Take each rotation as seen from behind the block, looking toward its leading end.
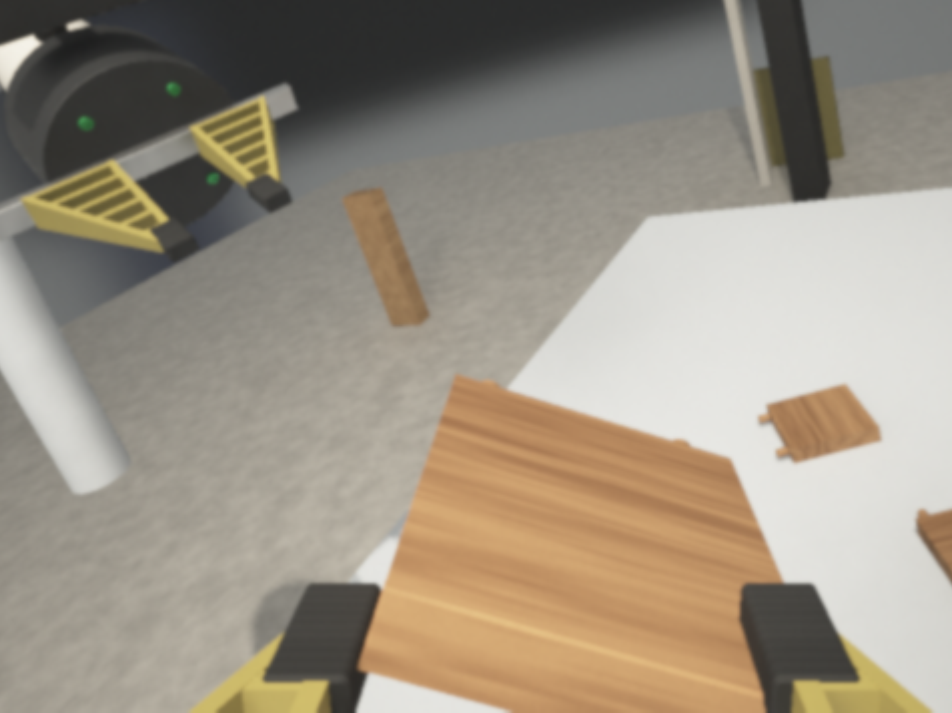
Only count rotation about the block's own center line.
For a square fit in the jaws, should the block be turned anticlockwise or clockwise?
anticlockwise

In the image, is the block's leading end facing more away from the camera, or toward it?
away
